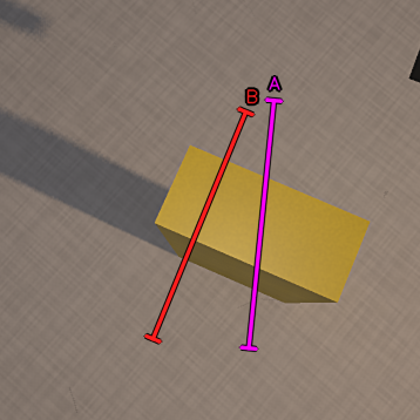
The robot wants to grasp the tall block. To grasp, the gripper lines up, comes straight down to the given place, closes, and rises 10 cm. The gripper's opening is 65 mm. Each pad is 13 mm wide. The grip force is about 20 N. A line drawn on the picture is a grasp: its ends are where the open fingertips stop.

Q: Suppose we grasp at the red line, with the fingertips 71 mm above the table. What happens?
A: It's held firmly, and lifts cleanly.
